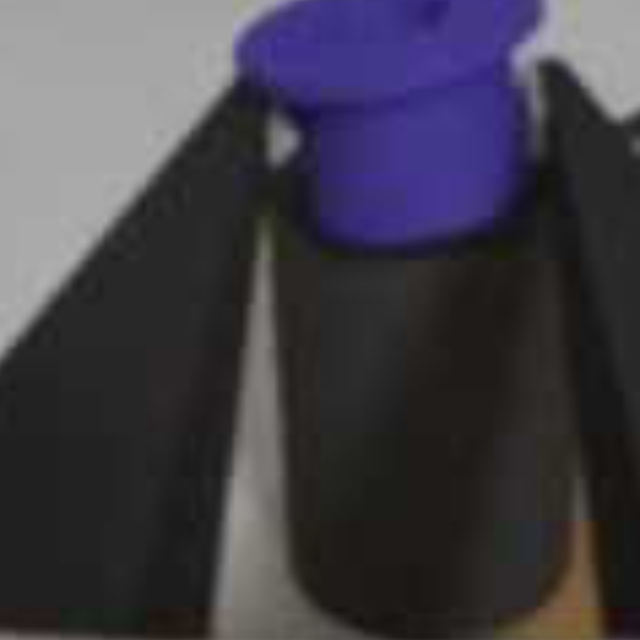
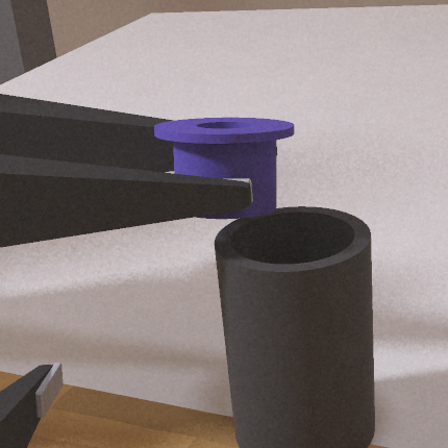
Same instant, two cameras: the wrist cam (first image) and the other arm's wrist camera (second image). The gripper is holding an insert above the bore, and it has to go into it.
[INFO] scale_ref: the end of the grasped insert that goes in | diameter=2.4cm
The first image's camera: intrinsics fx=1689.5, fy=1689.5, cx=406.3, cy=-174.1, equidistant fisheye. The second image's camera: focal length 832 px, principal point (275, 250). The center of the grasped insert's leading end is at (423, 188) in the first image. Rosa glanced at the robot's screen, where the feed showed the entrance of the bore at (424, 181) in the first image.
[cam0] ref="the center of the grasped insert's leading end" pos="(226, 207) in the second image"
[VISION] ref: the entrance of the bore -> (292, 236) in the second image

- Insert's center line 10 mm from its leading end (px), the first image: (404, 103)
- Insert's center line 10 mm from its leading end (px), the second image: (225, 165)
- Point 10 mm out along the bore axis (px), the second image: (289, 197)
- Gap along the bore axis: 7.1 mm
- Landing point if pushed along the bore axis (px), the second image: (228, 234)
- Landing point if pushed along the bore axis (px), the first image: (424, 246)

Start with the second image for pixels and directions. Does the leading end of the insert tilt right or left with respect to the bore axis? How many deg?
4° left

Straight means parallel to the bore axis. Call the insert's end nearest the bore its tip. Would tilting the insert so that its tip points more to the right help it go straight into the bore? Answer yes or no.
yes

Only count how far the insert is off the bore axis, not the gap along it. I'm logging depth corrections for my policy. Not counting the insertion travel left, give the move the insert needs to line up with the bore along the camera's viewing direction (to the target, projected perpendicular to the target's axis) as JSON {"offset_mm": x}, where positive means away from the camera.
{"offset_mm": -4.0}

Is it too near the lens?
No

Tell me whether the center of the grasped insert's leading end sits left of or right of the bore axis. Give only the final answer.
Left

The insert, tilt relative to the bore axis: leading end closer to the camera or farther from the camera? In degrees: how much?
10° closer

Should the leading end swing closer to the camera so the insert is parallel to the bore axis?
No
